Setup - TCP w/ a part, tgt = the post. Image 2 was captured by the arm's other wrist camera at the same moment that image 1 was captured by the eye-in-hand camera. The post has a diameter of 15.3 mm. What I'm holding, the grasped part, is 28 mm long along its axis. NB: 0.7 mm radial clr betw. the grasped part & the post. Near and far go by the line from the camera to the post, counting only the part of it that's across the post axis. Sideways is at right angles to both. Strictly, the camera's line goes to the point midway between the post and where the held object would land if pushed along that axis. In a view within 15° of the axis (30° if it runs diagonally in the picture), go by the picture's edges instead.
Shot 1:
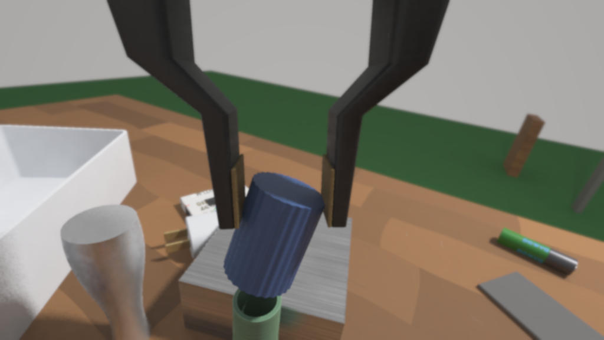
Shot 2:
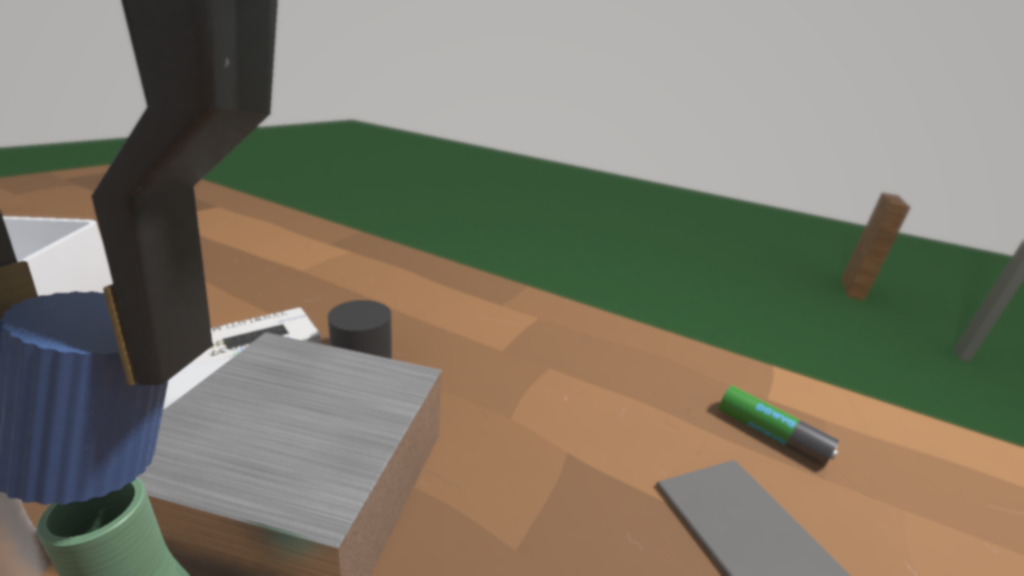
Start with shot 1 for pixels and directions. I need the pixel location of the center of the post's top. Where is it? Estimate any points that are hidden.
[257, 298]
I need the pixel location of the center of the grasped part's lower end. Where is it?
[258, 270]
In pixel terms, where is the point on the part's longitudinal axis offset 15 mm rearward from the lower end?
[275, 227]
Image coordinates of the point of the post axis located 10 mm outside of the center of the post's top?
[258, 275]
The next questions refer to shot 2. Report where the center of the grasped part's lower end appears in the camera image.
[79, 457]
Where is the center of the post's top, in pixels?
[92, 506]
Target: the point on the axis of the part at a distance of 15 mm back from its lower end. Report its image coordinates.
[89, 386]
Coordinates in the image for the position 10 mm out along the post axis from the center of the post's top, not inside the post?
[75, 467]
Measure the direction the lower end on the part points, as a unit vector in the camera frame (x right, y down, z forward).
[-0.35, 0.90, 0.25]
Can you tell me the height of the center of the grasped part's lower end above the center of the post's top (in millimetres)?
11 mm
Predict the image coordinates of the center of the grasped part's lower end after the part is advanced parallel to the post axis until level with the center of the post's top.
[97, 500]
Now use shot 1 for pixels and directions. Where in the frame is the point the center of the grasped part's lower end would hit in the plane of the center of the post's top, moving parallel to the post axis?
[257, 295]
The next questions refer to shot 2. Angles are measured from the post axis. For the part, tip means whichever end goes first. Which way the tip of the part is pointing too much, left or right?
It points too much to the left.
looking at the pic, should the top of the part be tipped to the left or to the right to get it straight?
left
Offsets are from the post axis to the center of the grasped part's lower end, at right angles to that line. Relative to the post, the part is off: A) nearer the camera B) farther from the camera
B
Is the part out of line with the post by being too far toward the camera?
No
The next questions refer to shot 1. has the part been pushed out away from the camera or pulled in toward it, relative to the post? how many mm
pushed out away from the camera, 1 mm
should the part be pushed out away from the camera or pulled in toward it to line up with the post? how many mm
pulled in toward the camera, 1 mm
